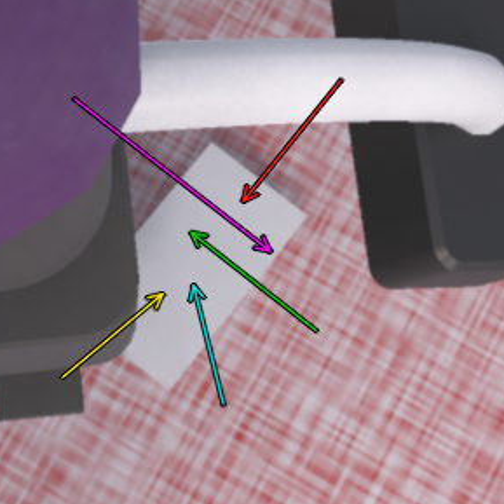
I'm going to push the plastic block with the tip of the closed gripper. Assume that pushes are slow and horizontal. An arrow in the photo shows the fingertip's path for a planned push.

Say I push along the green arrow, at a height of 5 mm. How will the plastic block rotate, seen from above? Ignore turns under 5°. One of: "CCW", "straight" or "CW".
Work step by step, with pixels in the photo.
The push goes from [316, 330] to [191, 232].
In the photo, it goes mostly left.
The center of mass is at [189, 267]. Projected to the push's height, it's at [188, 271].
The push's line passes above the center of mass.
Pushing left, above the center of mass, turns it counterclockwise.
Answer: CCW
